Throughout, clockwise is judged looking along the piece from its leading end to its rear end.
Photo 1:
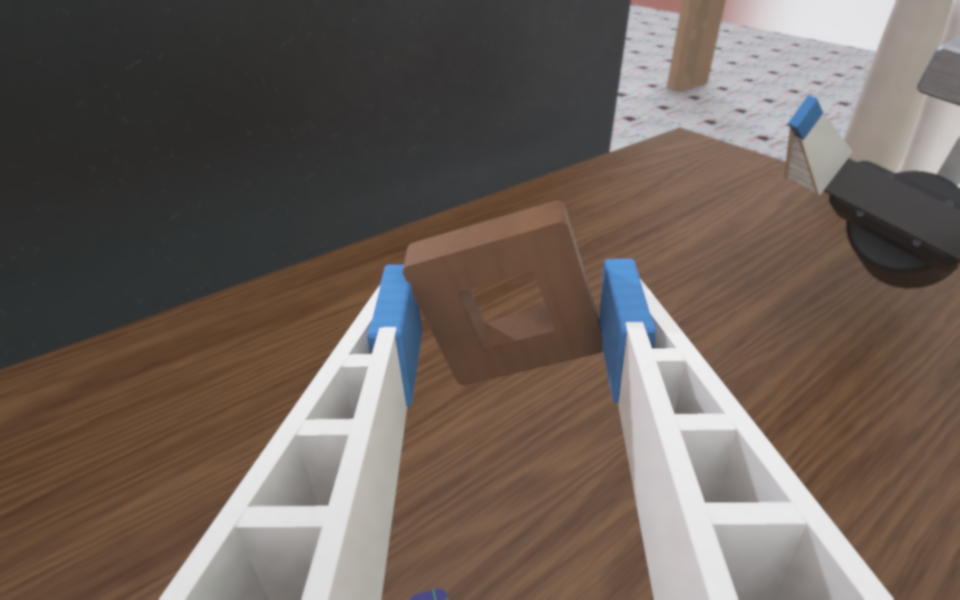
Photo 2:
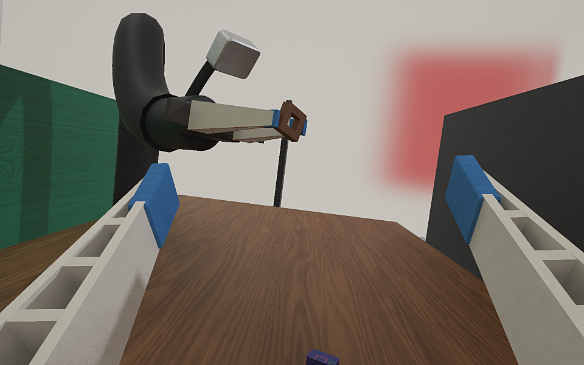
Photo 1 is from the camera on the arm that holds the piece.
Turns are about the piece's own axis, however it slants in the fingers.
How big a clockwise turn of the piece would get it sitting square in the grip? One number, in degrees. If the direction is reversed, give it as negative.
-17
